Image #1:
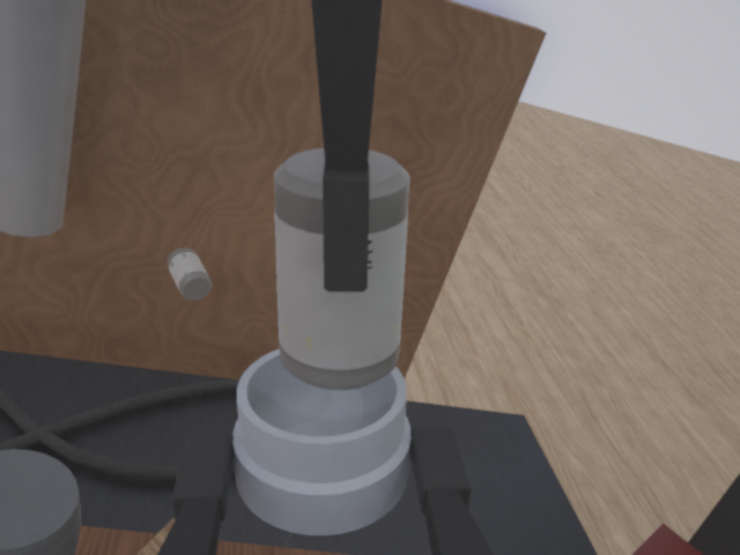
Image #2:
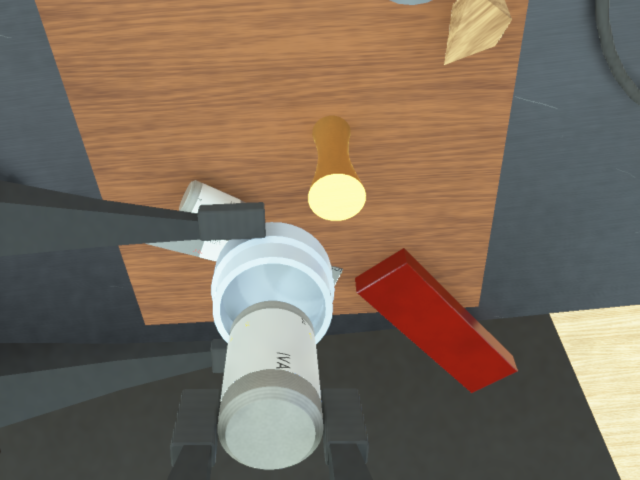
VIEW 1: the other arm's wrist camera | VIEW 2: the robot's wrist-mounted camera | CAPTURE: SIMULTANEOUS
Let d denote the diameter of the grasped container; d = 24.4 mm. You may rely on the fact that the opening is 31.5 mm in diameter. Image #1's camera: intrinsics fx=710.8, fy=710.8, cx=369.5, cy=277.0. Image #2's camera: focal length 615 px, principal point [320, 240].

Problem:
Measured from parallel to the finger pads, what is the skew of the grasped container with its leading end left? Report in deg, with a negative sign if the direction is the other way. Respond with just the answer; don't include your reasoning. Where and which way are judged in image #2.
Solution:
0
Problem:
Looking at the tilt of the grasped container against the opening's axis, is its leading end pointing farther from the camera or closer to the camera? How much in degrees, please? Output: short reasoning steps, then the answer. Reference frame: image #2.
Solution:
If it were straight, the grasped container would be seen about 33° from end-on
It's seen about 33° from end-on
Its rear end leans 33 - 33 = 0°
So: 0 degrees
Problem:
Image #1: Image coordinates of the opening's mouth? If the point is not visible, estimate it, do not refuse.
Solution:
[322, 387]
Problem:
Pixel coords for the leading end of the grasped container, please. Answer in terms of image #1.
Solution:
[339, 360]
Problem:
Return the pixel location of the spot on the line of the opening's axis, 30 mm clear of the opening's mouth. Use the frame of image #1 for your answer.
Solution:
[321, 259]
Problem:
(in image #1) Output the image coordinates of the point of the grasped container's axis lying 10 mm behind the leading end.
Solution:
[340, 318]
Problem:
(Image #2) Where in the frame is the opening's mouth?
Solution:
[273, 310]
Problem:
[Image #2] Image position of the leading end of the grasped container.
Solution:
[272, 333]
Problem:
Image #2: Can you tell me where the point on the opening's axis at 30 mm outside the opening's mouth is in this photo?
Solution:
[272, 371]
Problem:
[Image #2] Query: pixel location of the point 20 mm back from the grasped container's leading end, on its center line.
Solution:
[271, 376]
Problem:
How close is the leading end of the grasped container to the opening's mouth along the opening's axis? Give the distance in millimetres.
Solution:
6.9 mm
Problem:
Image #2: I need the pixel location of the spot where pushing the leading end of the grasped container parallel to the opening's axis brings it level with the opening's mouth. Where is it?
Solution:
[272, 321]
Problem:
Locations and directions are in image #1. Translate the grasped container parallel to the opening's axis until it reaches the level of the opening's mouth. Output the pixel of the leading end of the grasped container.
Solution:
[339, 387]
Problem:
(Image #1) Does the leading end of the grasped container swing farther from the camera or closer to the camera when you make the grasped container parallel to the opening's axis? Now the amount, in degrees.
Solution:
0 degrees
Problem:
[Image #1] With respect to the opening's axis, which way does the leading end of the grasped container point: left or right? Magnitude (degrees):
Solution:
0 degrees
